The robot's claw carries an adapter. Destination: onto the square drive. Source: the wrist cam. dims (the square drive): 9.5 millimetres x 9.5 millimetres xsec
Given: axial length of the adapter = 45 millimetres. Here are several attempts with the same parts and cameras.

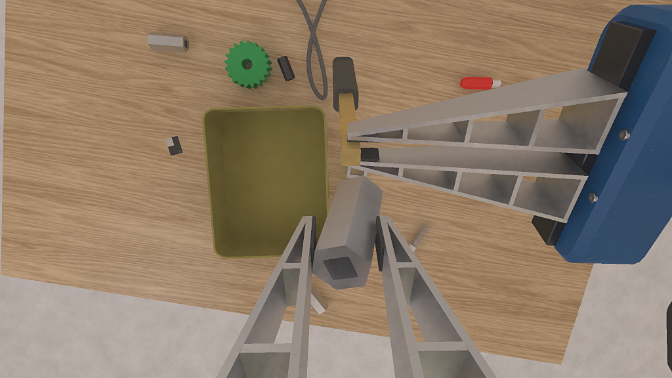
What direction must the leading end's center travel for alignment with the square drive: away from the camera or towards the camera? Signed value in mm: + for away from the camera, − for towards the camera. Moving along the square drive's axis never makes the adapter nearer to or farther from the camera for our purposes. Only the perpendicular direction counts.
-7.2

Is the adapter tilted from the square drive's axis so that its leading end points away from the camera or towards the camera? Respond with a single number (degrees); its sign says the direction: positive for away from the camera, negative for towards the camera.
1.8

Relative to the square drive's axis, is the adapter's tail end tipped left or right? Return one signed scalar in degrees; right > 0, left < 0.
-11.8

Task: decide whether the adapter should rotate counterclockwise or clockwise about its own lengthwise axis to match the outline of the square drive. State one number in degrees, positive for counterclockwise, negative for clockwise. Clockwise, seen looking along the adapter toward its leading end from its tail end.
-22.1

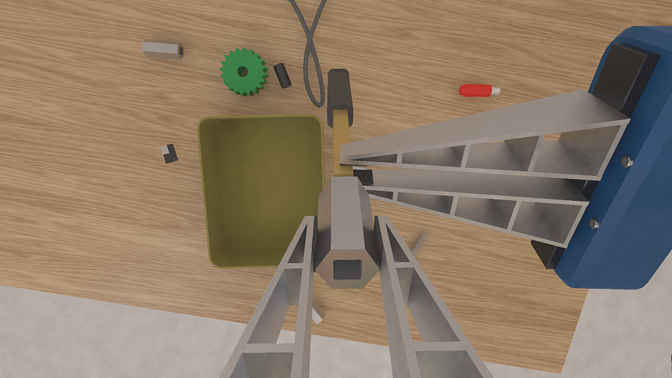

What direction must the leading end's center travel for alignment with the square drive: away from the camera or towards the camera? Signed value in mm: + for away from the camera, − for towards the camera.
0.0

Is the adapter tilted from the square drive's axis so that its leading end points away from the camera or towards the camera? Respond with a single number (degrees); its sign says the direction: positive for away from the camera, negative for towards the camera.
0.0

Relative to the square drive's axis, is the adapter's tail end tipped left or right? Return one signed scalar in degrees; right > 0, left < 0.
0.0

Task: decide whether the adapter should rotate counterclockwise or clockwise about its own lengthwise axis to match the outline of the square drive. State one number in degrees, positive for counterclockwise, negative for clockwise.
0.0

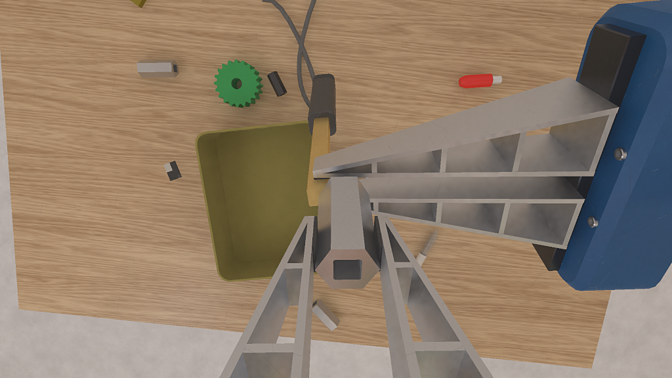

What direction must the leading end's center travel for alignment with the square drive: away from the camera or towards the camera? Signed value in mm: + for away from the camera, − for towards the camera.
1.6

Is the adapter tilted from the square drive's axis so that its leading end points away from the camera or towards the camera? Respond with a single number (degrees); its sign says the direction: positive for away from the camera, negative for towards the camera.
0.0

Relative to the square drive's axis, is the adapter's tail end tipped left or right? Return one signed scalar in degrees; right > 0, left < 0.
0.0

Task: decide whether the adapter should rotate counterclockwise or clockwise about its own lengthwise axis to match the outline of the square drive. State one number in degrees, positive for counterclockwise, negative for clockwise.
5.2

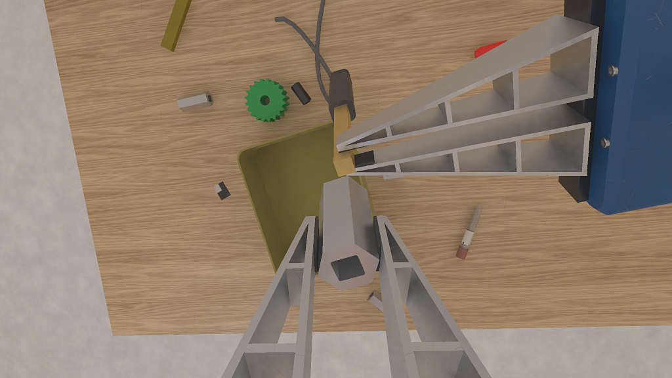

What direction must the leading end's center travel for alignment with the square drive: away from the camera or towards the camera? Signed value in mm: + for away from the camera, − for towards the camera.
0.0

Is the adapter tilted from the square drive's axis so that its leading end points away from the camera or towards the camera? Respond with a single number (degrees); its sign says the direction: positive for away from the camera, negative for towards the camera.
0.6

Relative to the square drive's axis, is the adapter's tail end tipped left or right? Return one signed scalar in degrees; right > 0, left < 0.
1.3

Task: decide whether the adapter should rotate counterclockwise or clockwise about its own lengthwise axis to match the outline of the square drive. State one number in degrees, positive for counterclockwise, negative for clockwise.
-2.3

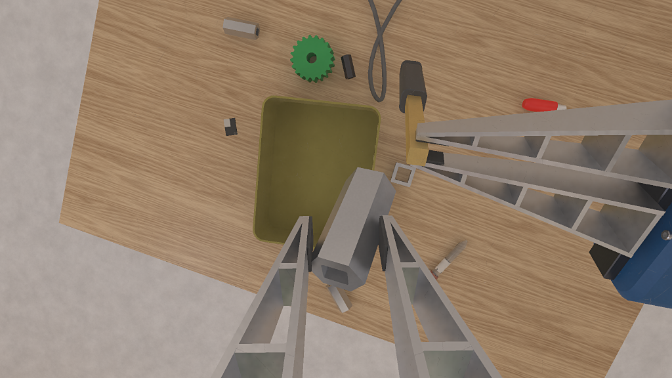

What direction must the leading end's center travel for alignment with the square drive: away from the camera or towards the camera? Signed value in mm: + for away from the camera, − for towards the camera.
1.8

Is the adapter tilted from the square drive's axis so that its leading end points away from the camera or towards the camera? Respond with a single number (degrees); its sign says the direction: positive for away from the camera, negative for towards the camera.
-15.6

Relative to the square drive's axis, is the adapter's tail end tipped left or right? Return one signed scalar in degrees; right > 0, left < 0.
-12.9

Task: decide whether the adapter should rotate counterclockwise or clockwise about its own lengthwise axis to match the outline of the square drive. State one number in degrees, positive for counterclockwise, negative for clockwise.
-4.4

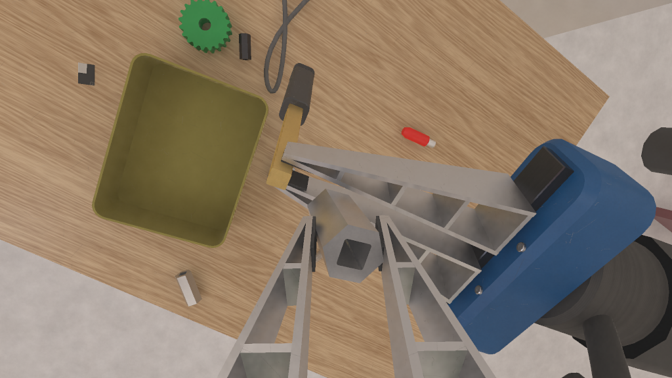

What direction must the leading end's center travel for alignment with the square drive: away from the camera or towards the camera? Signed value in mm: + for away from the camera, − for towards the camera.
-8.7

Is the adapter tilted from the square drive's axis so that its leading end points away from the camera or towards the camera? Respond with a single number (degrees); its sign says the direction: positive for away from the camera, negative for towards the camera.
19.9

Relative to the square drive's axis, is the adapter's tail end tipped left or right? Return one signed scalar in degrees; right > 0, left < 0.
7.9

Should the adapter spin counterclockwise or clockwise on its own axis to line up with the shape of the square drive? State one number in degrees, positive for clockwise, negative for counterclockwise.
3.1

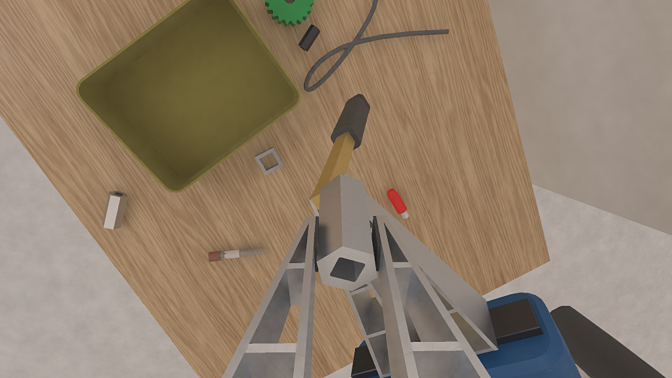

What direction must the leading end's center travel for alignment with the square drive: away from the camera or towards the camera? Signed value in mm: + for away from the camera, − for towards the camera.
9.5

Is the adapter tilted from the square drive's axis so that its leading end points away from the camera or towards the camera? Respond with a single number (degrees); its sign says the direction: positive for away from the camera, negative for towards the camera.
-2.1

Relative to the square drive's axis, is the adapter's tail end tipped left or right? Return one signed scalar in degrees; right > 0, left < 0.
10.4

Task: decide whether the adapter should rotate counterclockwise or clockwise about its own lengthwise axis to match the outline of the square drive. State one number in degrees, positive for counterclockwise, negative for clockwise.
-35.1

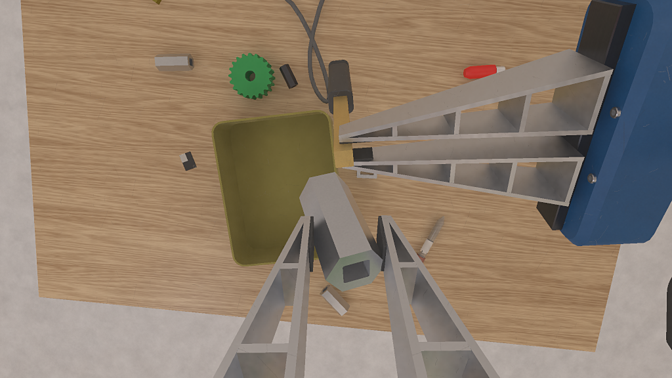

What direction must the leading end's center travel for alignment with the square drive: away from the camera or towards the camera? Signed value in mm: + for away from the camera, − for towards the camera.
-1.7

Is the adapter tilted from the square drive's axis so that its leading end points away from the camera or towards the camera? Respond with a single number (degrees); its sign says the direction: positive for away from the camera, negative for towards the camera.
-6.2

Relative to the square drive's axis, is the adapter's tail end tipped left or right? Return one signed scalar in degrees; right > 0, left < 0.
15.7

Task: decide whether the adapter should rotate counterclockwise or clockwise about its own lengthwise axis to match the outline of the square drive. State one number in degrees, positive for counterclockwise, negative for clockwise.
1.8
